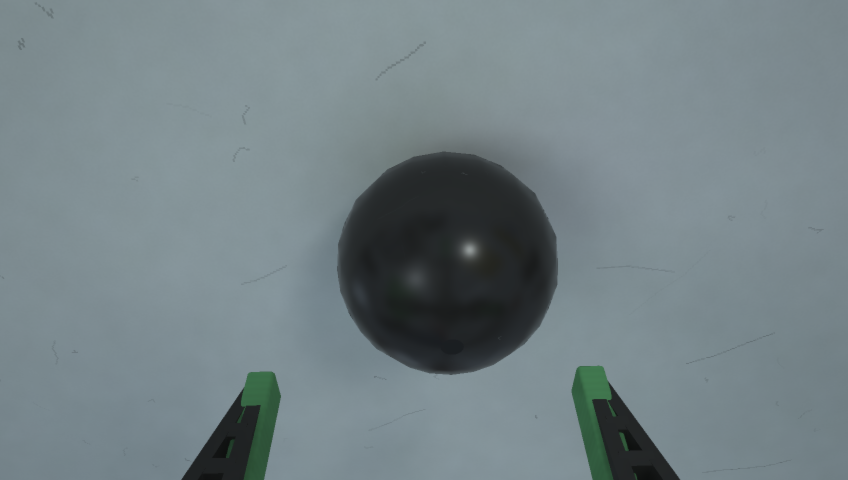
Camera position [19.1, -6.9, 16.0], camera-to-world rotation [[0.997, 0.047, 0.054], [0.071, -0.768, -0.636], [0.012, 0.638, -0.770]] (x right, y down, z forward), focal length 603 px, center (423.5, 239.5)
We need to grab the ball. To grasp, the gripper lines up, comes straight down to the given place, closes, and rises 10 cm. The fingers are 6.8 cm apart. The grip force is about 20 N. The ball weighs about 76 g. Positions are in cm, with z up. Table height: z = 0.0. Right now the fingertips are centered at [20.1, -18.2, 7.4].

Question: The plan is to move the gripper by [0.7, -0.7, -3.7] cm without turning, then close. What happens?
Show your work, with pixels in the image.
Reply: Open fingertips: [326, 293] and [564, 289]
Their height above the table: 3.7 cm
Way in: clear.
The fingers overlap it by 2.5 cm from their tips.
Width at the pads: 6.0 cm
Once gripped, the pads press on it about 15° from head-on.
Weight: about 76 g
Center of mass: [447, 262], 0.5 cm horizontally from the middle of where it's gripped
The pads can hold that.
Answer: It's held firmly, and lifts cleanly.

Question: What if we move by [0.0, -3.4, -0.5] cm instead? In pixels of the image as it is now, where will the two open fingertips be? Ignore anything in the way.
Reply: [291, 444] and [541, 440]

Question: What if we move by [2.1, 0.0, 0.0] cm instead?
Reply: [369, 386] and [662, 381]
